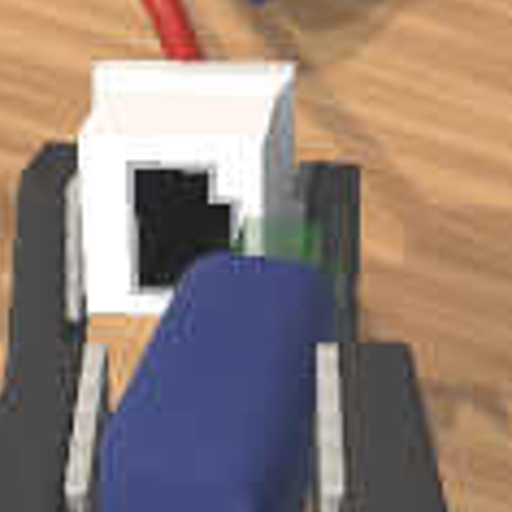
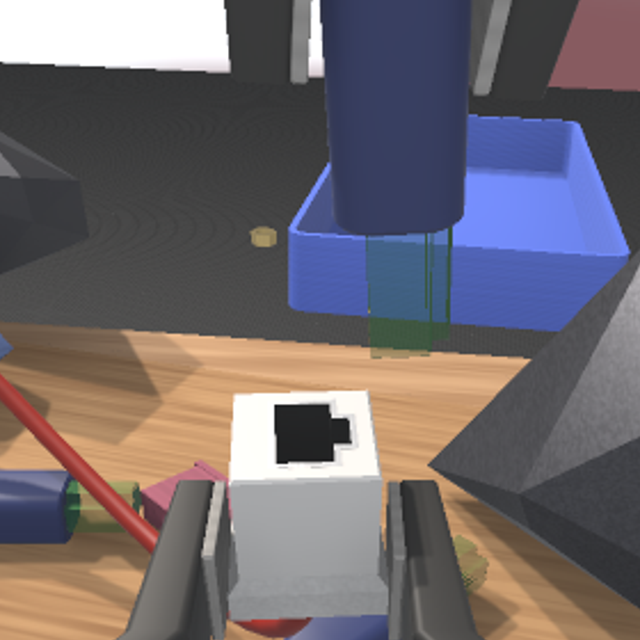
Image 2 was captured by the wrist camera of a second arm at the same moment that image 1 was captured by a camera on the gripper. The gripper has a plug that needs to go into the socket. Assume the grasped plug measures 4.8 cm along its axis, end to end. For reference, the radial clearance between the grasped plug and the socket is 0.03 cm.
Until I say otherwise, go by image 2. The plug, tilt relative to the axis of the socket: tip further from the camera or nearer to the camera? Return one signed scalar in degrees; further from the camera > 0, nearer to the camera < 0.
0.3

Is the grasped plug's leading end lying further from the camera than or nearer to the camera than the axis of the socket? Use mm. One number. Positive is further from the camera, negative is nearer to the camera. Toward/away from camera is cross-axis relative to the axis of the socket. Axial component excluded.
1

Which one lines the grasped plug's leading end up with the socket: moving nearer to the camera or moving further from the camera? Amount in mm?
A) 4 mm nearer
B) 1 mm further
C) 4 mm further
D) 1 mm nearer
D

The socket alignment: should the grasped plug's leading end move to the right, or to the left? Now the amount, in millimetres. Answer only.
11 mm left

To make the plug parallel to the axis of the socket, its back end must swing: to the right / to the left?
Right

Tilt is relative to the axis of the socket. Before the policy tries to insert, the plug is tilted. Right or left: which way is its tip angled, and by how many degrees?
Right, 3.6 degrees
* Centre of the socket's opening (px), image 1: (172, 230)
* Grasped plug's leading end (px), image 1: (279, 280)
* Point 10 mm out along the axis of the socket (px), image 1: (158, 268)
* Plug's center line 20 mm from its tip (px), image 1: (245, 376)
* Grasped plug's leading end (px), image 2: (399, 331)
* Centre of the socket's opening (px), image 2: (303, 432)
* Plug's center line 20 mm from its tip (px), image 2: (396, 153)
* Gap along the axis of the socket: 14 mm
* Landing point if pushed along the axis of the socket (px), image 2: (393, 427)
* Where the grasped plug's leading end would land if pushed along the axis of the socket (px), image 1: (289, 228)
